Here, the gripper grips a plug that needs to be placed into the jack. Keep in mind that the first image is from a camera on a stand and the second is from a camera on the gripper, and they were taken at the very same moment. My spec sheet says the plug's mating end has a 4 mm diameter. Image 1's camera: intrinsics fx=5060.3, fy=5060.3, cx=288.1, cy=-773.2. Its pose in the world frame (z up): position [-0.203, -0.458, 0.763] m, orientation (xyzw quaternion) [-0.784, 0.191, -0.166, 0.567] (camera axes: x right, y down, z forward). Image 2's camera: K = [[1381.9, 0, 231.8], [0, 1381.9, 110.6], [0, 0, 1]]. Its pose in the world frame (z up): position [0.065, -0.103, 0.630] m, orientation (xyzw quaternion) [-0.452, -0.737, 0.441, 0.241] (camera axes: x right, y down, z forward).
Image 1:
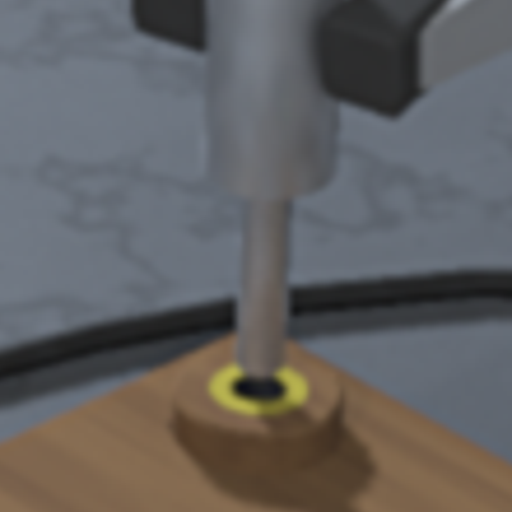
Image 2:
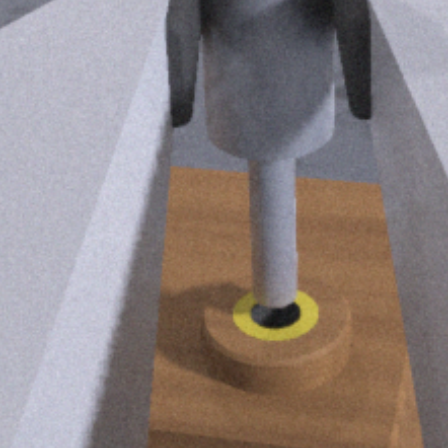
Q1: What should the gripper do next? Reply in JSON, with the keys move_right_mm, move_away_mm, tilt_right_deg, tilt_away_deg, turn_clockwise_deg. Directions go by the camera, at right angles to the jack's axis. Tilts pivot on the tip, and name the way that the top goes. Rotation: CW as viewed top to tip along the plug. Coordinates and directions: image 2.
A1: {"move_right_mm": 0.0, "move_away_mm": 0.0, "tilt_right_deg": 0, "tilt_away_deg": 0, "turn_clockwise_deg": 0}
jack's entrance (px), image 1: (258, 388)
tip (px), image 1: (260, 370)
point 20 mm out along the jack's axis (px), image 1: (269, 164)
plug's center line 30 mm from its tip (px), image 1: (275, 29)
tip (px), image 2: (275, 298)
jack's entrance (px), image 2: (275, 313)
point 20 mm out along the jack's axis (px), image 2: (268, 123)
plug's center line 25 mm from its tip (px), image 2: (268, 53)
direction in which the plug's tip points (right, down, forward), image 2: [0.04, 0.87, 0.50]
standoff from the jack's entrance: 2 mm
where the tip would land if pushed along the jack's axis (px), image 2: (275, 313)
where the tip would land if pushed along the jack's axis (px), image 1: (259, 388)
